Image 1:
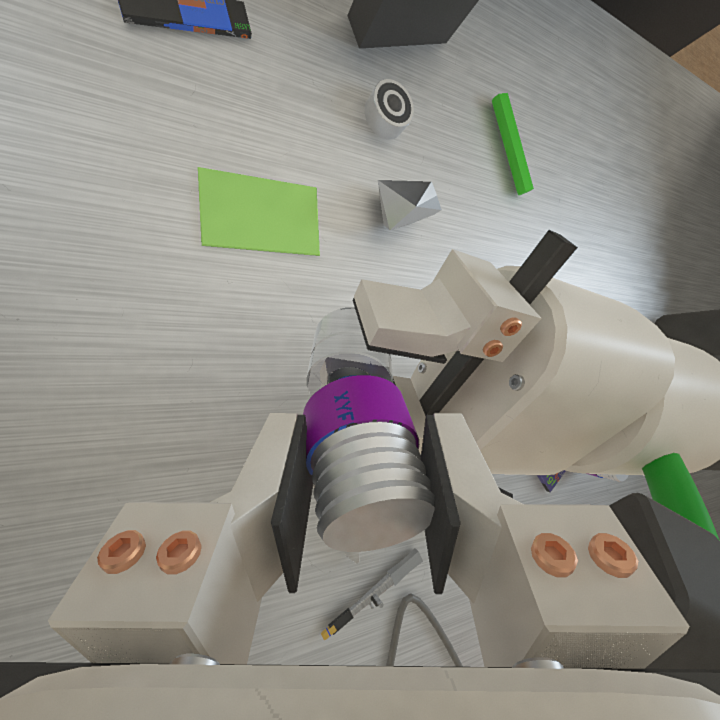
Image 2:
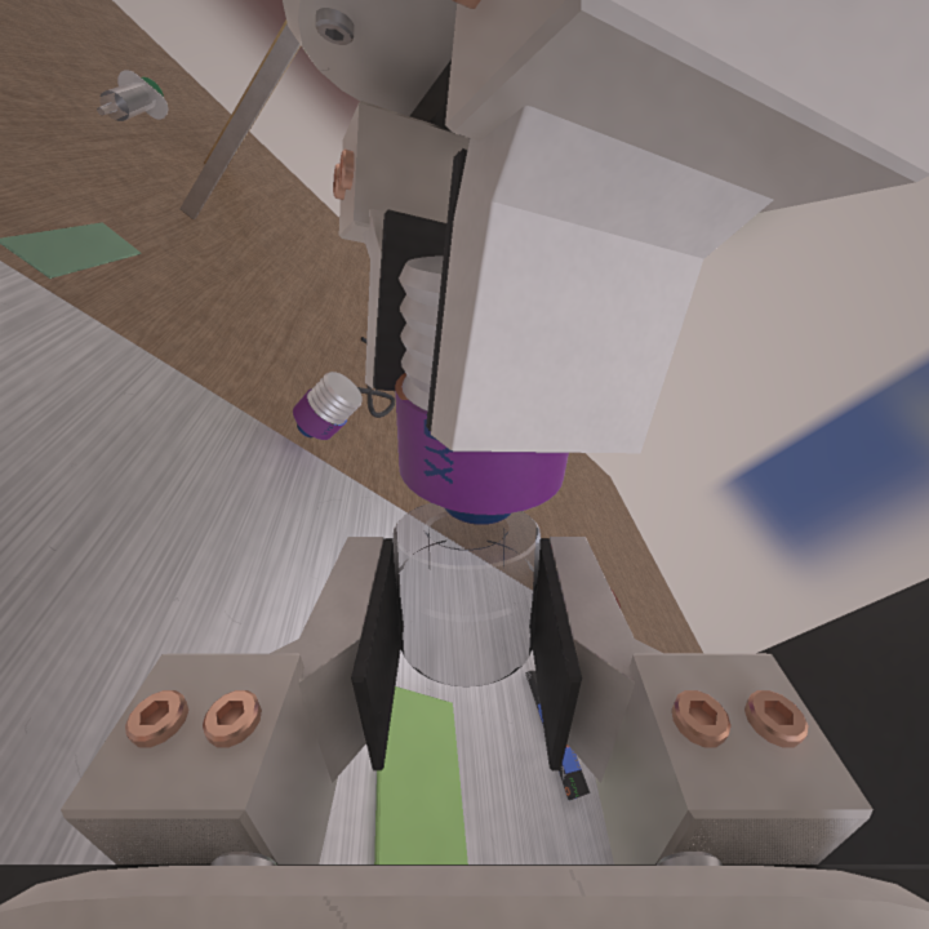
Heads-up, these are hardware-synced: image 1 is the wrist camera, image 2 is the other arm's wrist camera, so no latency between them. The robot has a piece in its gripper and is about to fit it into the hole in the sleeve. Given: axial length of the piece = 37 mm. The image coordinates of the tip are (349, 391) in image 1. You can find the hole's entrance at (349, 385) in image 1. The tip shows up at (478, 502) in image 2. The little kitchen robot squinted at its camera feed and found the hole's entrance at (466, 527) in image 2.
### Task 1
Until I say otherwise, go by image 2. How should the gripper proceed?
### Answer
Swing the piece's tail end 2.8° left and 11.1° away from the camera, pivoting on its tip. Shift the piece 2.0 mm left and 0.8 mm toward the camera. Then push it straight in.
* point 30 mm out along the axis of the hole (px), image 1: (345, 479)
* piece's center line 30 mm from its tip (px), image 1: (372, 492)
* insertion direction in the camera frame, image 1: [0.01, -0.65, 0.76]
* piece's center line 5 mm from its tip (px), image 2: (480, 477)
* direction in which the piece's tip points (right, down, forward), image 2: [-0.05, 0.86, 0.51]
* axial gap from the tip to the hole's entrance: 4.4 mm
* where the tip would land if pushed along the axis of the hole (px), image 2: (478, 525)
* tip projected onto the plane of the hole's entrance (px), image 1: (350, 380)

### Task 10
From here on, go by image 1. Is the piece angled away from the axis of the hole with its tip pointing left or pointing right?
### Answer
left

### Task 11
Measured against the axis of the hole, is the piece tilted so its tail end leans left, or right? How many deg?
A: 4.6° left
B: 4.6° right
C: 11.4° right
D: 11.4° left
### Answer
C

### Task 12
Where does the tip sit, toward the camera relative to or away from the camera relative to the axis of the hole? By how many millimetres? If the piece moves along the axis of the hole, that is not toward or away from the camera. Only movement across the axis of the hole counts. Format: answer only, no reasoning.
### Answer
toward, 2.2 mm

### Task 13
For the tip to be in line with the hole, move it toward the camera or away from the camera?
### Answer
away
